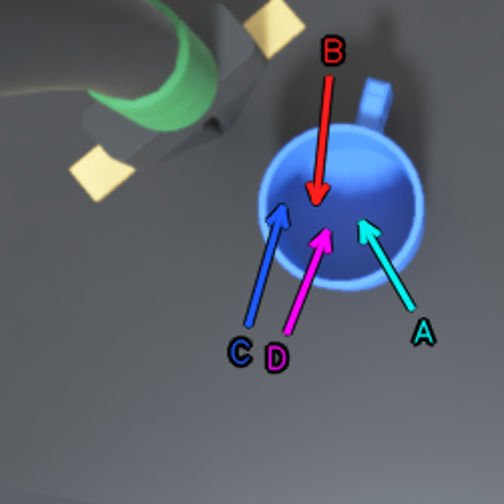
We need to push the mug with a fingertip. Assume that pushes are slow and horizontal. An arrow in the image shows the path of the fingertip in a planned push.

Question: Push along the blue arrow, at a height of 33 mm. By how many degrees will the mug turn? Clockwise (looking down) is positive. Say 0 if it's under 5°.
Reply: 24
